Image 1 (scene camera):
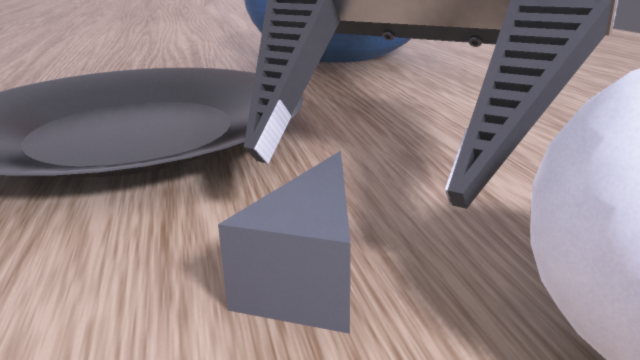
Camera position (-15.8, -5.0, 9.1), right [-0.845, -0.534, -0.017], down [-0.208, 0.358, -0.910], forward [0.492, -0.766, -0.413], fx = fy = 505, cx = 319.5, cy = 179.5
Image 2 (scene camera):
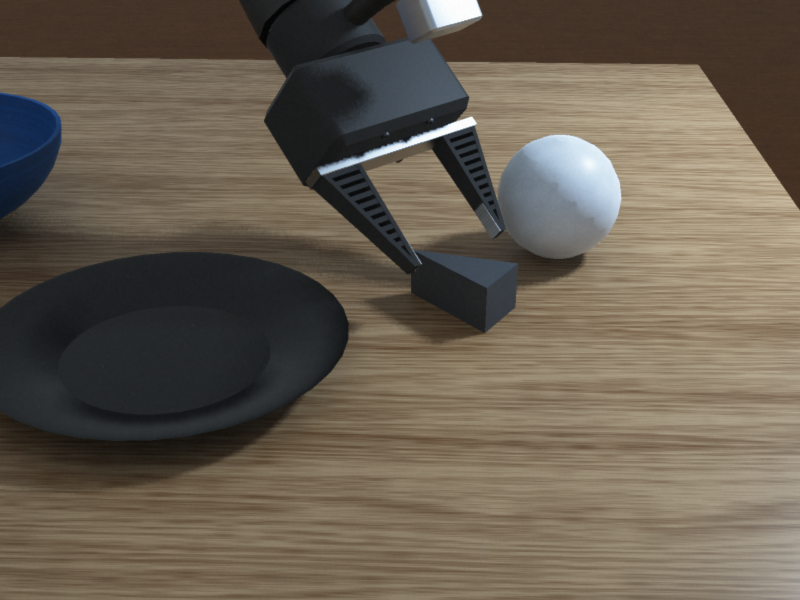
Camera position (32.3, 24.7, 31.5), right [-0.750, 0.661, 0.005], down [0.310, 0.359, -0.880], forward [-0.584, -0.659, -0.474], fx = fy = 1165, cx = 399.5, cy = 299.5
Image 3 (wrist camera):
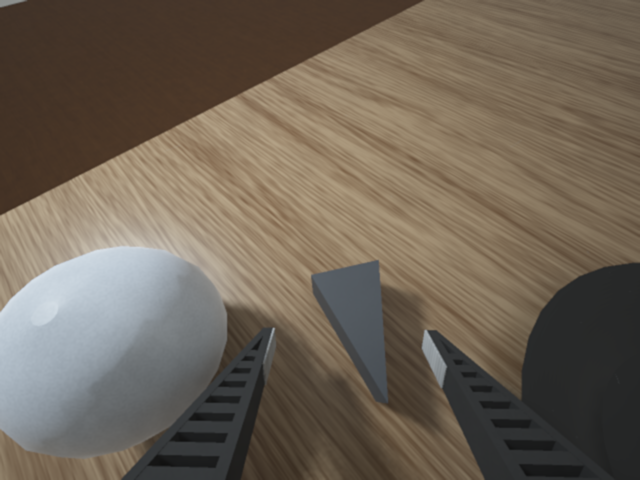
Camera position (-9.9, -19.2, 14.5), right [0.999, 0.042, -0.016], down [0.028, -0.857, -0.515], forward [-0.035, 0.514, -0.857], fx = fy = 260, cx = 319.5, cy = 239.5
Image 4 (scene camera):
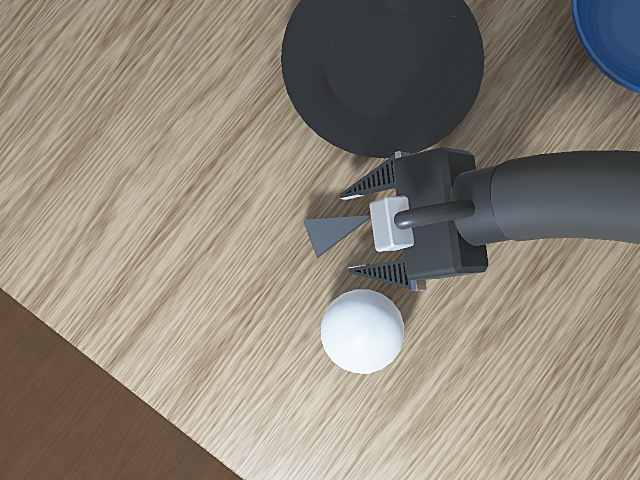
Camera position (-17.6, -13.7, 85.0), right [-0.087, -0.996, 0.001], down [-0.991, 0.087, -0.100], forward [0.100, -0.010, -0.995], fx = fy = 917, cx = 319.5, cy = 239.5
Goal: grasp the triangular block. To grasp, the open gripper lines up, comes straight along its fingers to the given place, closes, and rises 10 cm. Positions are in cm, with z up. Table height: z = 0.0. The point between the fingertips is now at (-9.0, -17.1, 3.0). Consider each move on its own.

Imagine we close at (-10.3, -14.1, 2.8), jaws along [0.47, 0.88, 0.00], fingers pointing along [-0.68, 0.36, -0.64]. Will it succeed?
No.

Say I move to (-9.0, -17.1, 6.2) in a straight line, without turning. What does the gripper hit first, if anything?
Nothing

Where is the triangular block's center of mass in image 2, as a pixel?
(470, 288)

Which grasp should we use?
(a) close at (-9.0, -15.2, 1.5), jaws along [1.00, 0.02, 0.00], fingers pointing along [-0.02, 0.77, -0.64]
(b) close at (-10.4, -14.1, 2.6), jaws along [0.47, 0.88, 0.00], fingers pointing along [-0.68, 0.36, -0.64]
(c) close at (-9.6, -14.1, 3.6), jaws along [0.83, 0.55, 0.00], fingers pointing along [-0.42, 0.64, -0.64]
(a)

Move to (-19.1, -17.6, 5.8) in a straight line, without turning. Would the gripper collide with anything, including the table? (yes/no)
yes

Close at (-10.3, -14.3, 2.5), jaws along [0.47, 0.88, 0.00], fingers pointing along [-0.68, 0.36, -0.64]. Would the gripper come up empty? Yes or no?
Yes

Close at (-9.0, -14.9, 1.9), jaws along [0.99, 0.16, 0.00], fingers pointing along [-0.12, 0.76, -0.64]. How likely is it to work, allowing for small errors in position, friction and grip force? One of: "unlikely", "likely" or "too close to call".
likely

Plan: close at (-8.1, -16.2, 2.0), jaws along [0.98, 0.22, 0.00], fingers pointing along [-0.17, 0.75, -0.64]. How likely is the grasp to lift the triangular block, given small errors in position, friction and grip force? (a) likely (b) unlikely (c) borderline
a

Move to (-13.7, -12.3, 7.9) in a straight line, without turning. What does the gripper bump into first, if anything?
The ball

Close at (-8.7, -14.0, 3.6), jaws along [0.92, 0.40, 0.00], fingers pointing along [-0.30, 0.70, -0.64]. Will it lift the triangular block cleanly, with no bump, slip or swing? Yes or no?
No

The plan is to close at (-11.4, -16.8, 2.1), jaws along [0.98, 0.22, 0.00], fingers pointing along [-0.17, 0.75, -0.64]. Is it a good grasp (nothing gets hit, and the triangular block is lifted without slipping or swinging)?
No

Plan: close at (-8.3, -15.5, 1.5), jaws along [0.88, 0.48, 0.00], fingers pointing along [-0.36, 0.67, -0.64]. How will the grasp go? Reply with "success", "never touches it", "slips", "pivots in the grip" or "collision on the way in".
success

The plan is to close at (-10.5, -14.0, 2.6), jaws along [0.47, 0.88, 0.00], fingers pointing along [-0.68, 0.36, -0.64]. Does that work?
No.
